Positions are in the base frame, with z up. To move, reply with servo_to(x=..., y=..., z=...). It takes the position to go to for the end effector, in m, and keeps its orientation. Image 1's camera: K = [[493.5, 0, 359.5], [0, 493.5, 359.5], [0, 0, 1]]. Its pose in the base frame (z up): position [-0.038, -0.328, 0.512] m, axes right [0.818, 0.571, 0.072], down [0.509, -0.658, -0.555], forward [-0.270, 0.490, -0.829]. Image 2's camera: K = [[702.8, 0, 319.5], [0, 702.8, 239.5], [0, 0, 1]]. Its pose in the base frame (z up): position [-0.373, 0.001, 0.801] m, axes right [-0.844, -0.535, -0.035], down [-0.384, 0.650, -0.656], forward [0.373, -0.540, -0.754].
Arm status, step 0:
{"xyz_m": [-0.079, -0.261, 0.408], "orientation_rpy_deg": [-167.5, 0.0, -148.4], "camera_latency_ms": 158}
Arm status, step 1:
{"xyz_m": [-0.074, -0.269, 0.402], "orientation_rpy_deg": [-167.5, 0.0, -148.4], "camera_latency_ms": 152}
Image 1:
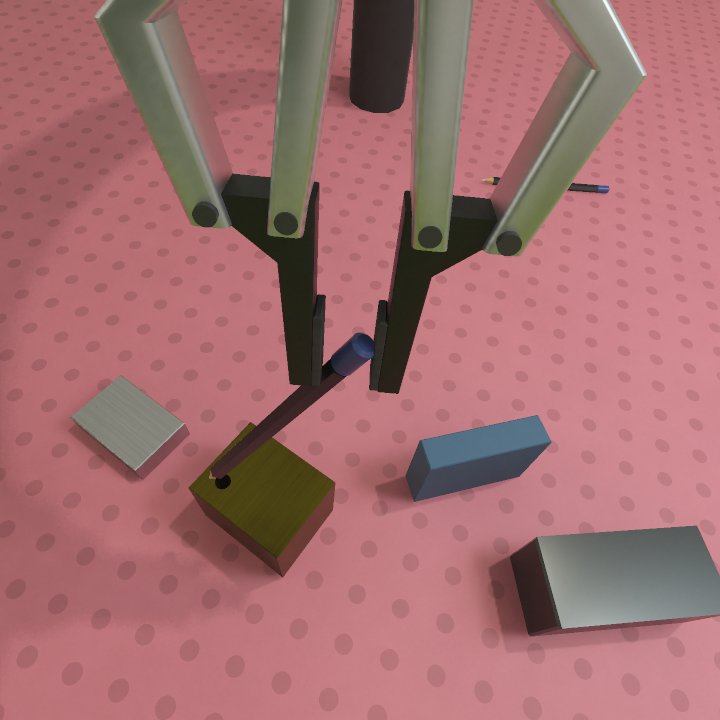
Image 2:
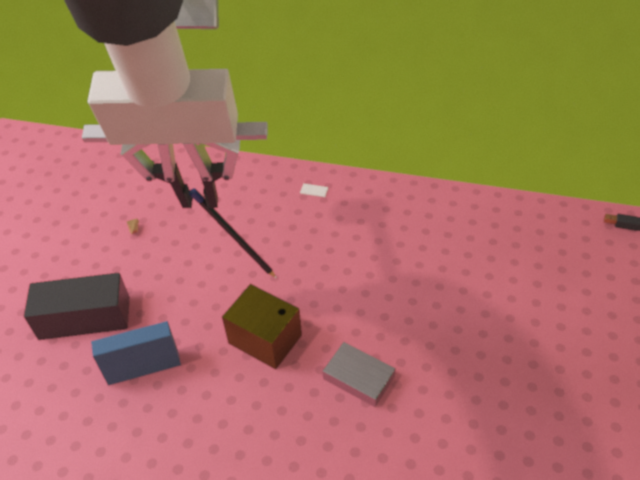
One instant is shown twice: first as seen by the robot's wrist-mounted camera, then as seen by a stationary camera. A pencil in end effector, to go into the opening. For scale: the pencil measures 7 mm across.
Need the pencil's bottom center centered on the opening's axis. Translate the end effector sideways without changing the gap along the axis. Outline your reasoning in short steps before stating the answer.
Now at [-0.074, -0.269, 0.402]
Move by [-0.008, 0.008, 0.000]
x: -0.074 - 0.008 = -0.082
y: -0.269 + 0.008 = -0.261
z: 0.402 + 0.000 = 0.402
Answer: servo_to(x=-0.082, y=-0.261, z=0.402)
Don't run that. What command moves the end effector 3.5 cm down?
servo_to(x=-0.074, y=-0.269, z=0.367)
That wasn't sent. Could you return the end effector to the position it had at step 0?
servo_to(x=-0.079, y=-0.261, z=0.408)
